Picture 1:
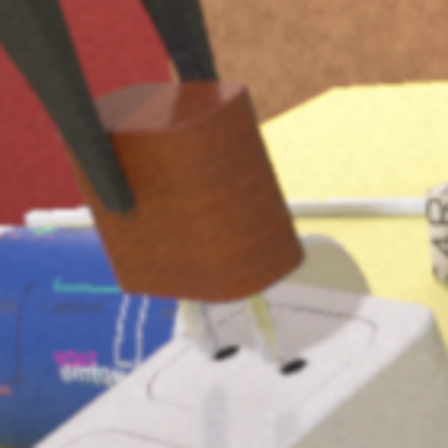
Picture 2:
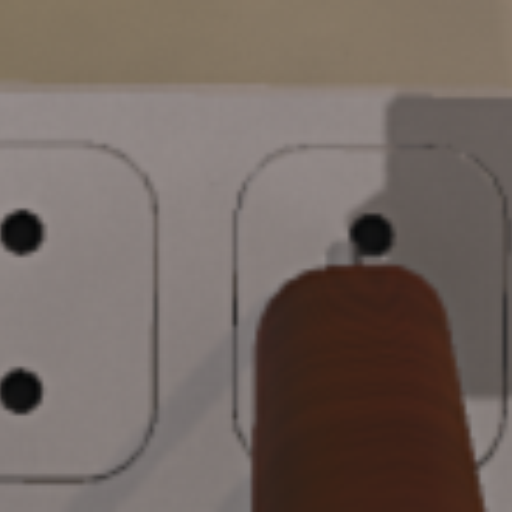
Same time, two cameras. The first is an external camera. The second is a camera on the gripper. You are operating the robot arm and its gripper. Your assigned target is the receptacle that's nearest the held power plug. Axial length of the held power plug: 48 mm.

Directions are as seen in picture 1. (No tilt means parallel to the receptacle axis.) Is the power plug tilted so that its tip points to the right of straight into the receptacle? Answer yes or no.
no
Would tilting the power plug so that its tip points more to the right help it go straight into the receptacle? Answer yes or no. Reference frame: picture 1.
yes
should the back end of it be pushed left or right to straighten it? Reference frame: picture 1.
left
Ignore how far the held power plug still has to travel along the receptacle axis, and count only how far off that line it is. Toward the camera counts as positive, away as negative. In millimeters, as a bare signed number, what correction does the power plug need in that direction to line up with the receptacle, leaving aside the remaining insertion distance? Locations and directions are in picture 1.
-2
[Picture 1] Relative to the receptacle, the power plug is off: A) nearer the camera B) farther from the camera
A
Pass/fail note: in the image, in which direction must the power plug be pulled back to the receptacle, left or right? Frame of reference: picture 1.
Right
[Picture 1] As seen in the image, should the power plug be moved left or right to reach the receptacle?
Right
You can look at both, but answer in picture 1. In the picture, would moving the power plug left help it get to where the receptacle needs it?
No
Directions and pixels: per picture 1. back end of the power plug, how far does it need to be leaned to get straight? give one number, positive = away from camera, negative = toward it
-5°
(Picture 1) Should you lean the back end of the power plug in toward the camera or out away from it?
toward
